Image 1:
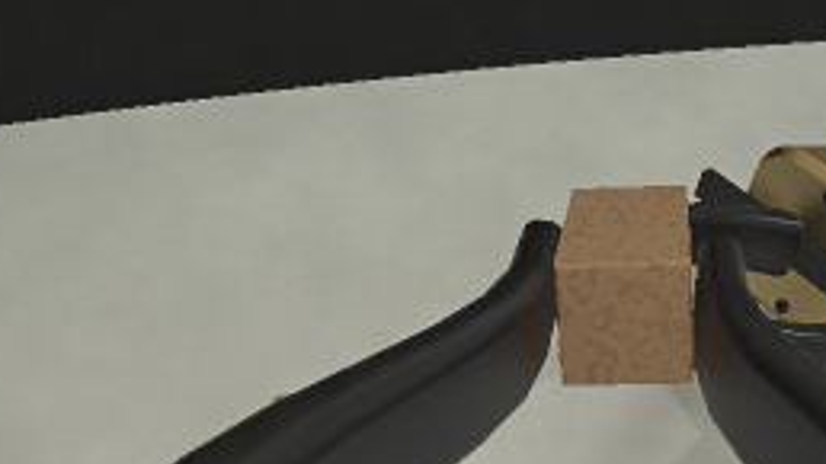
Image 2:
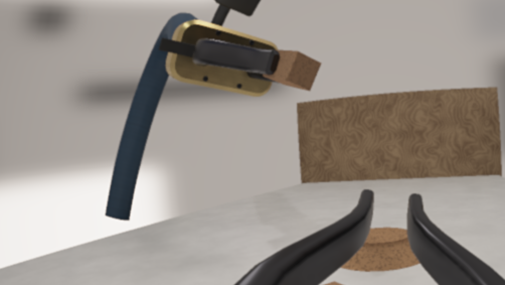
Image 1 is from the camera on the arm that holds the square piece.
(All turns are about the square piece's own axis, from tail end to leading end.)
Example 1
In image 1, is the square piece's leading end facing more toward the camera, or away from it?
Away
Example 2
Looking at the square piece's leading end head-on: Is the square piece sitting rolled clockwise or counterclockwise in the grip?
Clockwise
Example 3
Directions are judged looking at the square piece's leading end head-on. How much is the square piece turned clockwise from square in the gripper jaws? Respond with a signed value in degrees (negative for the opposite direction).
7
